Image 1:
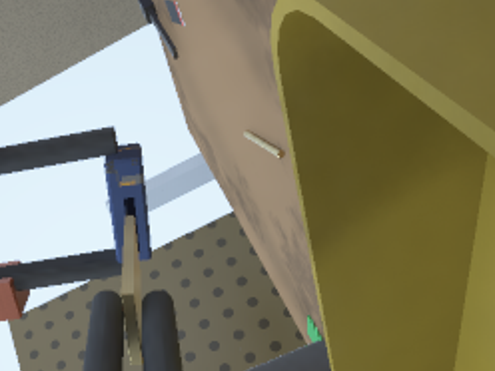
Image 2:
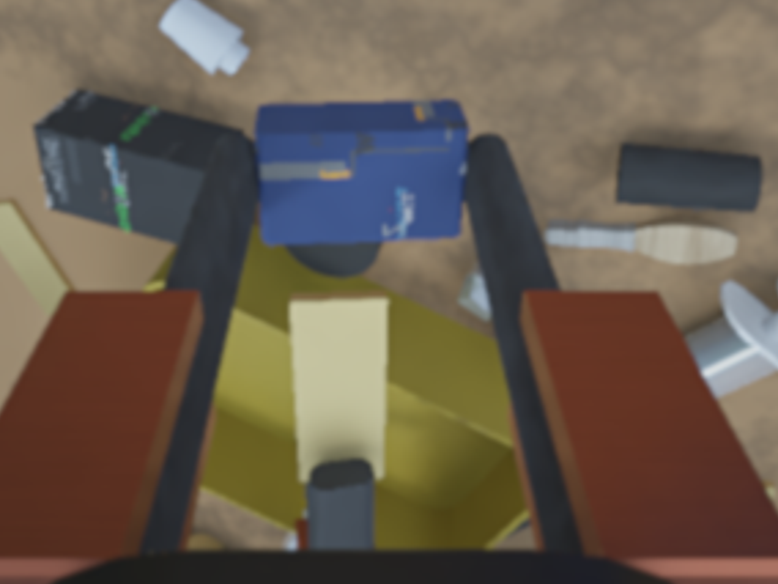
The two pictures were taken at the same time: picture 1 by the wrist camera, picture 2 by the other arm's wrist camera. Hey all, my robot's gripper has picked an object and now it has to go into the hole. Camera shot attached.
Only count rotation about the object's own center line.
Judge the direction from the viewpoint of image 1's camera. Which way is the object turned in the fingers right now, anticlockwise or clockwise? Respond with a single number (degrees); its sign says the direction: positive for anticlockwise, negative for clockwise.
6

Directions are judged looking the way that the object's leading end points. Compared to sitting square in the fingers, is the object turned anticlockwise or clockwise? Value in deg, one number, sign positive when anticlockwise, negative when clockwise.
6
